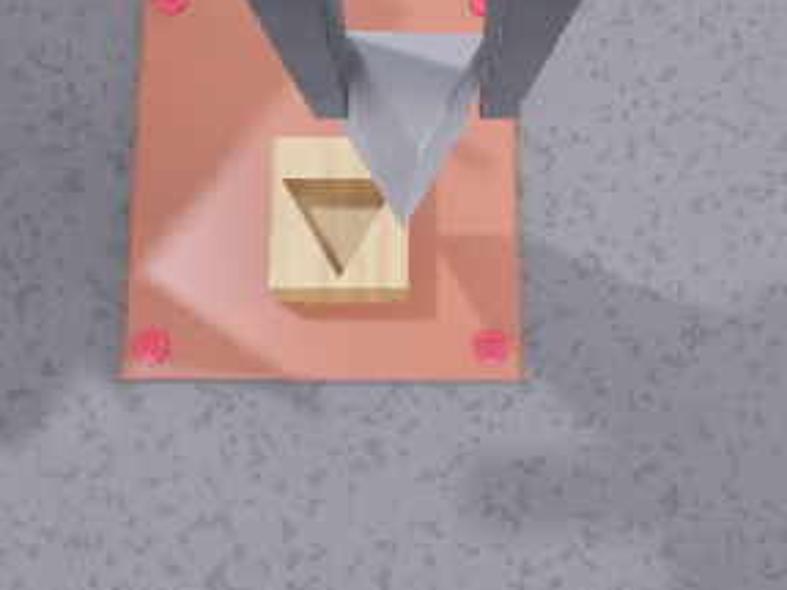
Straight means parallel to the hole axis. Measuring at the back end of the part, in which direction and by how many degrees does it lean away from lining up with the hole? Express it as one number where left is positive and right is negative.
-2°
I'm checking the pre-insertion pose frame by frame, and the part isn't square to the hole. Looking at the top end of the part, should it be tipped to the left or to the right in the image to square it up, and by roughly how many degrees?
To the left, about 2°
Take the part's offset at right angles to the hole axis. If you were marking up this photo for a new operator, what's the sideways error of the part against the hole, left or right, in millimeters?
Right, 10 mm
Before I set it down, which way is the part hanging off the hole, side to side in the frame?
Right
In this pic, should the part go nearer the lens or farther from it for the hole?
Nearer
